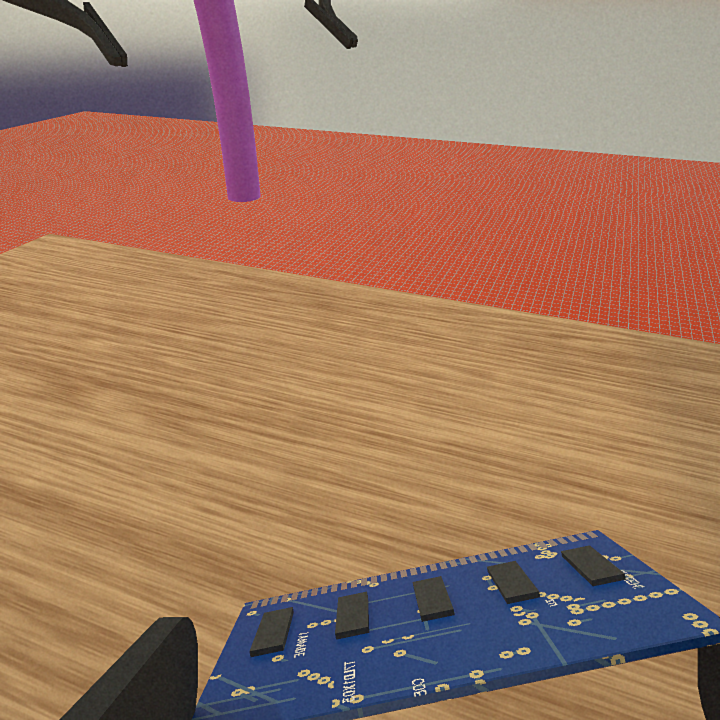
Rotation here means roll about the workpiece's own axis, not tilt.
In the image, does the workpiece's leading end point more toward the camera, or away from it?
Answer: Away
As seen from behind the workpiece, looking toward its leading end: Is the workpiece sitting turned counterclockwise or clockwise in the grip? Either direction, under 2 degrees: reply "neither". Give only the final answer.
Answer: Counterclockwise
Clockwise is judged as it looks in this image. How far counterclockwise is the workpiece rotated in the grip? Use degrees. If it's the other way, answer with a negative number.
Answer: 12
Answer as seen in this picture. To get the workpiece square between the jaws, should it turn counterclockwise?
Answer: No
